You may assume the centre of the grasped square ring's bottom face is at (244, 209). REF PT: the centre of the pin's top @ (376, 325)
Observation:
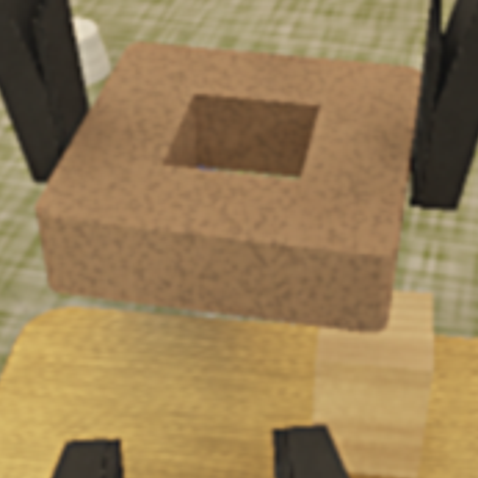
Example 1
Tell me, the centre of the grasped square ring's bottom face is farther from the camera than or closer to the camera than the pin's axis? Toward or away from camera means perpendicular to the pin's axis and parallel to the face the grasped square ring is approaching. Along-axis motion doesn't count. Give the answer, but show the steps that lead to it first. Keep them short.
Lower end at (244, 209), pin at (376, 325)
Gap along the axis ≈ 29.4 mm
Pushed straight on, it lands at (245, 326)
Its miss has a component of 7.0 px closer to the camera
Scale that way ≈ 3.34 px/mm
Offset = 7.0 / 3.34 = 2.1 mm
Answer: closer
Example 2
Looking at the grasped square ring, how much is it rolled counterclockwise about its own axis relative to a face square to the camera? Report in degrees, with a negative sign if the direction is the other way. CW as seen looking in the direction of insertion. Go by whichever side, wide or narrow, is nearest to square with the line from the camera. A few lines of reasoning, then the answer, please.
Across its lower end, its midline runs from (94, 192) to (401, 227)
Square to the camera, that would run from (88, 211) to (401, 208)
So it's rolled about 12° clockwise
Answer: -12
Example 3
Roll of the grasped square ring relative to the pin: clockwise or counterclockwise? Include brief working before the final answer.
Across its lower end, its midline runs from (94, 192) to (401, 227)
Matched to the pin, that would run from (91, 199) to (402, 220)
So it's rolled about 4° clockwise
Answer: clockwise
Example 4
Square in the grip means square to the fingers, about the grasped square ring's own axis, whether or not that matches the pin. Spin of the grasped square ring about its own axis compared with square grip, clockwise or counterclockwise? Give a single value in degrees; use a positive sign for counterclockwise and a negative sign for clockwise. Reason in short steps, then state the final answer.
Across its lower end, its midline runs from (94, 192) to (401, 227)
Square in the fingers, that would run from (91, 199) to (402, 220)
So it's rolled about 4° clockwise
Answer: -4
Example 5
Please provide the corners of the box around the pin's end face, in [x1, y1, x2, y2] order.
[315, 285, 433, 370]
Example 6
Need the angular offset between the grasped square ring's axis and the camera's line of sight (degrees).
53
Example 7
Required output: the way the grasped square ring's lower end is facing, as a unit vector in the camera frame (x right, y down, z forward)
[0.01, 0.76, 0.65]
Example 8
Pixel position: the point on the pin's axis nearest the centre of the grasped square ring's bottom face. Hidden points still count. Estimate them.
(387, 208)
